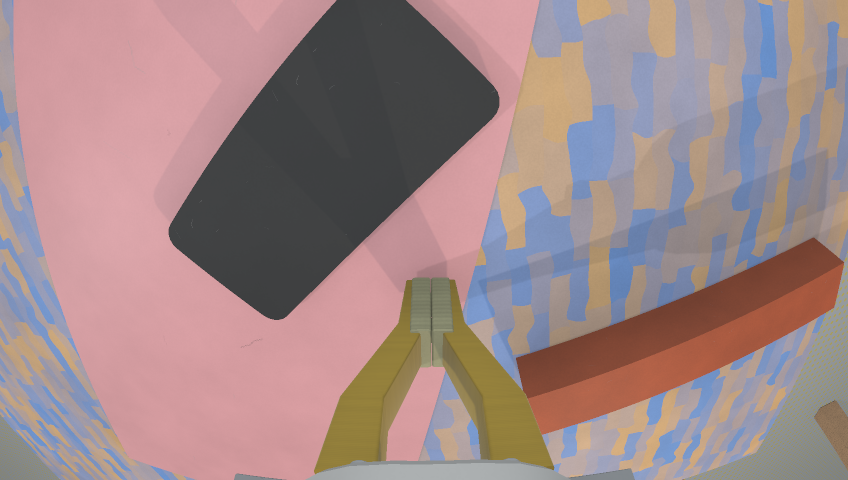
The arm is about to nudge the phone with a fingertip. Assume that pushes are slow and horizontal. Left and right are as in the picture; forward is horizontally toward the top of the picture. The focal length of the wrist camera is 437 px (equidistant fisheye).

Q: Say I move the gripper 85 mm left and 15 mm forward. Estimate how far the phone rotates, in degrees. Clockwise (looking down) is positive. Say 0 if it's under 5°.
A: 28

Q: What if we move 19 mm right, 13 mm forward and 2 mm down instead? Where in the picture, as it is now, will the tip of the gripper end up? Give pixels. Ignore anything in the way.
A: (476, 267)

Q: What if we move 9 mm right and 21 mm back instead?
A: (450, 332)
